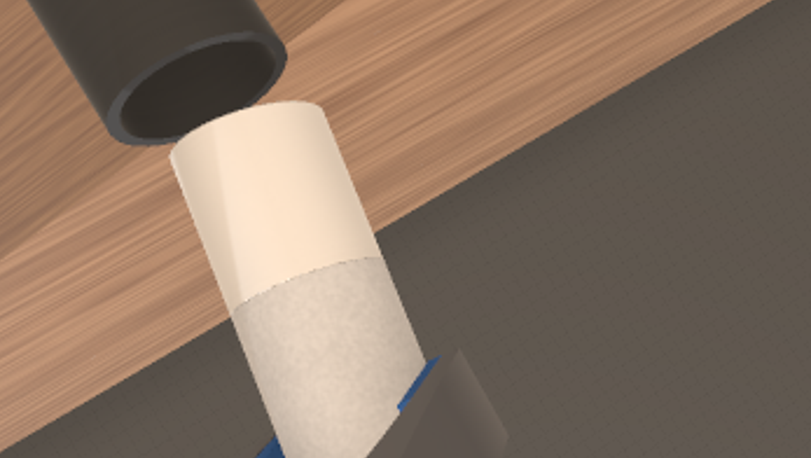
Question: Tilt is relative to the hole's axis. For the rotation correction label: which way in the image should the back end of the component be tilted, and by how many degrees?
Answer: Right, 10°

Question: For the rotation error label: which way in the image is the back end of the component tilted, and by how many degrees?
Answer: Left, 10°

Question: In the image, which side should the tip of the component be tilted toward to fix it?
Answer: Left

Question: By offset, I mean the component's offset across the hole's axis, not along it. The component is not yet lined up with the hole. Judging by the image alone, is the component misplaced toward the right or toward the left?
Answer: Toward the right

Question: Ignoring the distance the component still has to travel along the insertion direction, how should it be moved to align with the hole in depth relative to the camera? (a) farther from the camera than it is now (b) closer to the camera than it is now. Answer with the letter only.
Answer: b

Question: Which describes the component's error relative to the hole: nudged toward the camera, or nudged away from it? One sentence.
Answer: It's nudged away from the camera.

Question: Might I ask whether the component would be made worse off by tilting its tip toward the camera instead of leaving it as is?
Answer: Yes

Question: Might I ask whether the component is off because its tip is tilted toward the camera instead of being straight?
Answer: Yes
